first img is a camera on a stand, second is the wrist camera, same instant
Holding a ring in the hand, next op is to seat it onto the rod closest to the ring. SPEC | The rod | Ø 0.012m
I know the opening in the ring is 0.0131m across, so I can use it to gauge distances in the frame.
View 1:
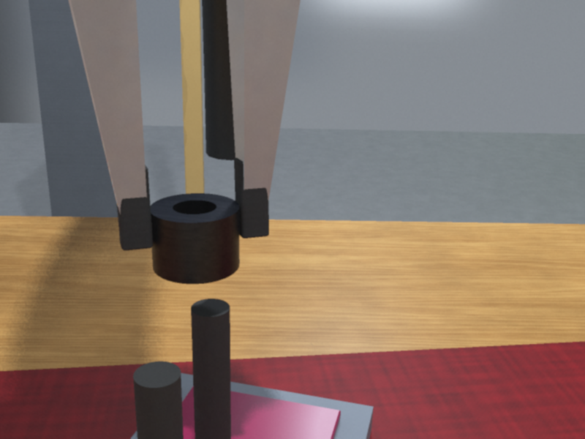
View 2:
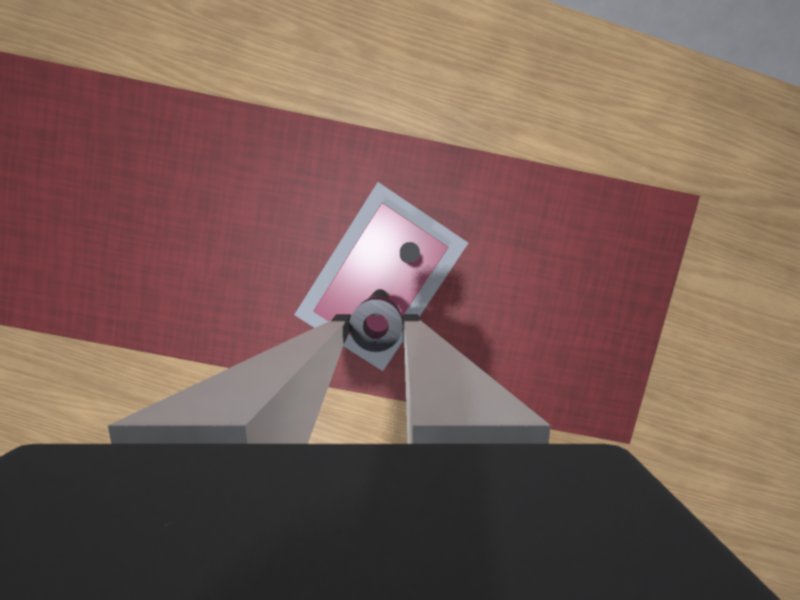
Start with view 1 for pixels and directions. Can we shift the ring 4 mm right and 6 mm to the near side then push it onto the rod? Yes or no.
Yes. It's already straight, so go ahead.
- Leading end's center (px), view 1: (196, 265)
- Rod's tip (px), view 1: (210, 307)
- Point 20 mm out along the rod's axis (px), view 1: (209, 247)
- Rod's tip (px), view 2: (374, 306)
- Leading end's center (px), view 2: (378, 320)
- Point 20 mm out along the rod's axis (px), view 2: (371, 310)
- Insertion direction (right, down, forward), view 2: [0.00, -0.11, 0.99]
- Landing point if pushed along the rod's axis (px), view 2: (379, 316)
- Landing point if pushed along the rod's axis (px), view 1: (197, 299)
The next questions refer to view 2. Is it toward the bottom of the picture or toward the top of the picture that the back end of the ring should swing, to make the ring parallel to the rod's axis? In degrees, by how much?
0°
